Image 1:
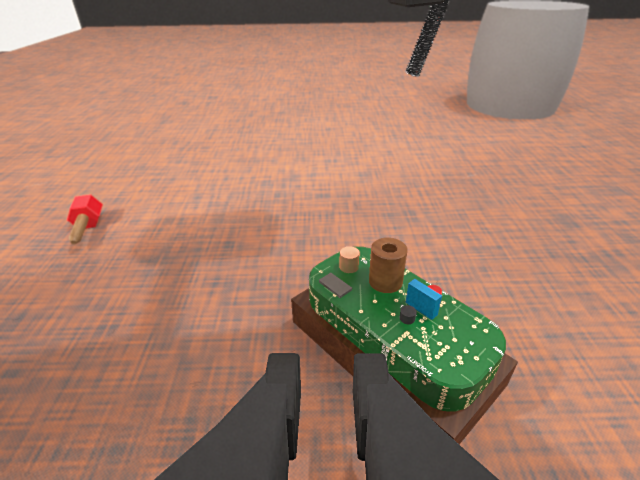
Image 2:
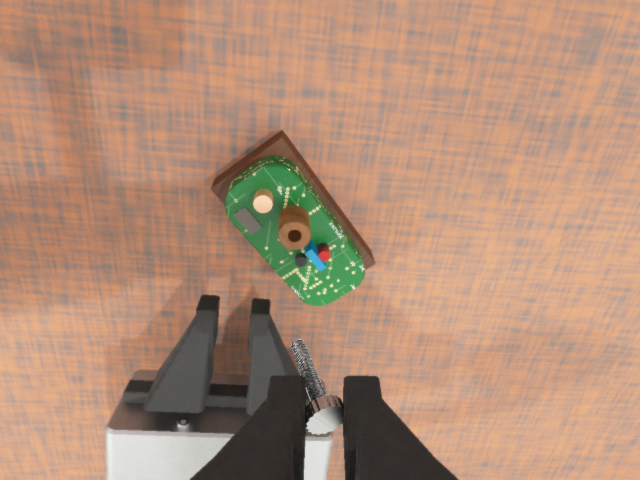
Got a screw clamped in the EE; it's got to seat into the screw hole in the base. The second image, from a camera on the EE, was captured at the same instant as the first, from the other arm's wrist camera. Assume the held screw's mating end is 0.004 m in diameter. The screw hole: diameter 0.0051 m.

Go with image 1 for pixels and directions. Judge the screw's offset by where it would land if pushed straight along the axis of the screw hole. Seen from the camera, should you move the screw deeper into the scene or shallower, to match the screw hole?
Deeper

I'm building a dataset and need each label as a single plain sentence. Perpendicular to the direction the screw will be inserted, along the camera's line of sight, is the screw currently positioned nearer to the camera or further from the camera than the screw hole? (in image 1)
It is positioned nearer to the camera.

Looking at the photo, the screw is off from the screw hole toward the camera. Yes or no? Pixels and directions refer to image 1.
Yes

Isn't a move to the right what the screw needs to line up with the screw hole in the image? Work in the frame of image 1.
No

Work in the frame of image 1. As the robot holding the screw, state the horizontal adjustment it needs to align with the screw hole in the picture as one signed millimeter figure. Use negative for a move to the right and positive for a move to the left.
+0.8 mm

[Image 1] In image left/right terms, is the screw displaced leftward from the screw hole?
No

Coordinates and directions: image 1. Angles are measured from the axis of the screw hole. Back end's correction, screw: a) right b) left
b

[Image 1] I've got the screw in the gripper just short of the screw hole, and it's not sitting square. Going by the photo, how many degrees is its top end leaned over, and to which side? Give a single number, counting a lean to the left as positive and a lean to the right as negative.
-16°
